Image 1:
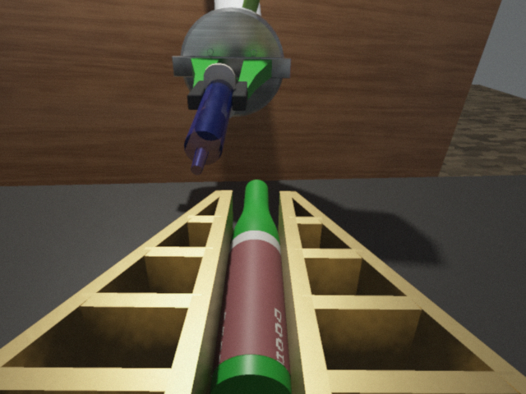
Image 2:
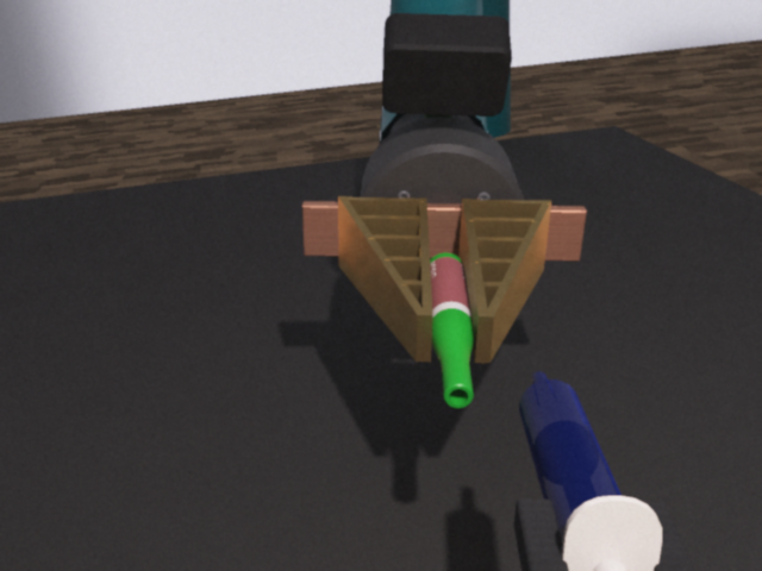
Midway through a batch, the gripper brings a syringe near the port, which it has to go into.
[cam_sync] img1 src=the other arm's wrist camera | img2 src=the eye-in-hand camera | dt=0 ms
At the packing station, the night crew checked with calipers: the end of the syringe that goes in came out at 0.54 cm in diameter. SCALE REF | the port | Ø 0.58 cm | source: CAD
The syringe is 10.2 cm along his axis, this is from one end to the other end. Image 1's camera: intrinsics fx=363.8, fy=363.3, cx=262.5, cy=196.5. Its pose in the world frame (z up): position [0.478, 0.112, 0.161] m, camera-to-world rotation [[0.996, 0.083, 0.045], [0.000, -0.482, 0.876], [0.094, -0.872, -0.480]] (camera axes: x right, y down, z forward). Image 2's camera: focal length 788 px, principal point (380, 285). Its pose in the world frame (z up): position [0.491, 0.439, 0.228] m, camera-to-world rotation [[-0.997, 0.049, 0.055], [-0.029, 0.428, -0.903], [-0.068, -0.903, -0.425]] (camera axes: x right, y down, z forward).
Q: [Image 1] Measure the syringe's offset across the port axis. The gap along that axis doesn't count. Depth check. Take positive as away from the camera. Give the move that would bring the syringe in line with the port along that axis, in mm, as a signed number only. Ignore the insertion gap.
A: +2.6
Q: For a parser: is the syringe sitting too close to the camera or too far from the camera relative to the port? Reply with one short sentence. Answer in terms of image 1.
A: It is too close to the camera.
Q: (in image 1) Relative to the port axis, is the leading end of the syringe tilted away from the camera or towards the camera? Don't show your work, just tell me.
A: away
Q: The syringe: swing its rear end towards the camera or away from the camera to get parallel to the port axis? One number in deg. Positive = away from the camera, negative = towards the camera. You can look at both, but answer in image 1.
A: 8.3
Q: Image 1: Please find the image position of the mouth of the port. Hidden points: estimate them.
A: (256, 189)
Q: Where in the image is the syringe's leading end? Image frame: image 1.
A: (196, 170)
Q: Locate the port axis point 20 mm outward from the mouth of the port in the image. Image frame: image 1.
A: (257, 169)
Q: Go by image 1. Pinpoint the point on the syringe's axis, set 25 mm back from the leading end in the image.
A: (205, 140)
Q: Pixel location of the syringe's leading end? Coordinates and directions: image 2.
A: (538, 378)
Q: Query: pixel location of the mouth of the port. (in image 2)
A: (458, 396)
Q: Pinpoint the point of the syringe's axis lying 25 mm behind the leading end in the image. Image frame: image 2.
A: (553, 418)
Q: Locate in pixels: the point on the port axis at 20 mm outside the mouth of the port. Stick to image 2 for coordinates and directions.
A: (463, 438)
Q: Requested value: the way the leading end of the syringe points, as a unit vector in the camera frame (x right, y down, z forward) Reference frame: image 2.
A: [0.03, -0.32, 0.95]
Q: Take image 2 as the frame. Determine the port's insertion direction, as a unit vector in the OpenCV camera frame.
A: [0.03, -0.46, 0.89]
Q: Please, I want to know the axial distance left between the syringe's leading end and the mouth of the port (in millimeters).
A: 0.4
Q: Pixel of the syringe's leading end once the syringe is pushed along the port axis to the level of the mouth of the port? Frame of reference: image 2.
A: (538, 377)
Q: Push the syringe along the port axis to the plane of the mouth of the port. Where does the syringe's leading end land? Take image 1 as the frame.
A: (196, 170)
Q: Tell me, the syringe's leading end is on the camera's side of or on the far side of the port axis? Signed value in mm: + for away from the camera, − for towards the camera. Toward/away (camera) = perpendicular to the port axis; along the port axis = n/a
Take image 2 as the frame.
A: -2.3
